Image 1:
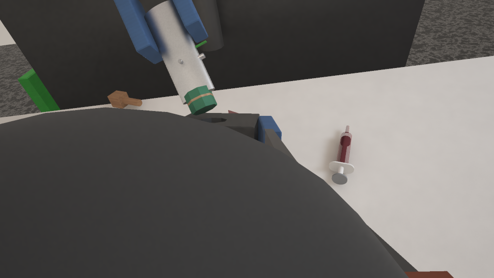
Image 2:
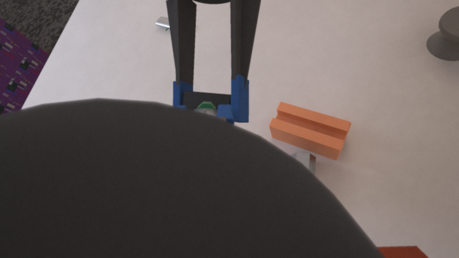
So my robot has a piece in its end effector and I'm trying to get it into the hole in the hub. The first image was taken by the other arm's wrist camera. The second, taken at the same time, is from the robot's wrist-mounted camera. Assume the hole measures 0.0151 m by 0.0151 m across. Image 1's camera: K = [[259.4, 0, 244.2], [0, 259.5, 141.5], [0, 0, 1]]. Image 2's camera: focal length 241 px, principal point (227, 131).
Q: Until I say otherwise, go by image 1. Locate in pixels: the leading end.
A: (205, 109)
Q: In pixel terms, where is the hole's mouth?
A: (213, 120)
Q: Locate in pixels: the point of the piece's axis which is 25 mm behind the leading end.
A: (187, 71)
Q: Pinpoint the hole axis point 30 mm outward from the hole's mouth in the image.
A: (211, 67)
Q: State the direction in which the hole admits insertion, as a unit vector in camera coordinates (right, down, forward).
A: [0.00, 0.96, 0.27]
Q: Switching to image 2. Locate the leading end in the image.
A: (206, 110)
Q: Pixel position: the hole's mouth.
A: (205, 111)
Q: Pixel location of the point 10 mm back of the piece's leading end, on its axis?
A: (206, 112)
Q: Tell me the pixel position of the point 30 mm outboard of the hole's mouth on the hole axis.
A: (186, 108)
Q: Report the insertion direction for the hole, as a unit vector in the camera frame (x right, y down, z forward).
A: [0.41, 0.00, 0.91]
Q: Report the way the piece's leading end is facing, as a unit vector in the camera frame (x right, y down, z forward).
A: [-0.02, -0.30, 0.96]
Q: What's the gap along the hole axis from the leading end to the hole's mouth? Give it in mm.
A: 6.2 mm
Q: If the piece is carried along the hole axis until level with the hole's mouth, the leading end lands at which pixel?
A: (210, 110)
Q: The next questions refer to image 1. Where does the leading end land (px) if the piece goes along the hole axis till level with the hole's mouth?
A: (205, 120)
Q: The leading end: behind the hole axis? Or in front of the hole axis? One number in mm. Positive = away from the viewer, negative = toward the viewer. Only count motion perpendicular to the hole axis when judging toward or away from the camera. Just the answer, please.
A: 0.0
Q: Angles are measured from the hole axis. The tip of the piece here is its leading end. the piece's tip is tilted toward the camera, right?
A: yes
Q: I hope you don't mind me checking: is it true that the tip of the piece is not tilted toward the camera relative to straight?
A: No
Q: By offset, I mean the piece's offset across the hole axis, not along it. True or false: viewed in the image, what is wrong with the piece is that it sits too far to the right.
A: False
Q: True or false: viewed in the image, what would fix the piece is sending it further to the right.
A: True
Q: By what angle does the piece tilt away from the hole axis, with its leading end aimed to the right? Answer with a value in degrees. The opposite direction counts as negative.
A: +22
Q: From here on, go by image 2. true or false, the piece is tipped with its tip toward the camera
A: false
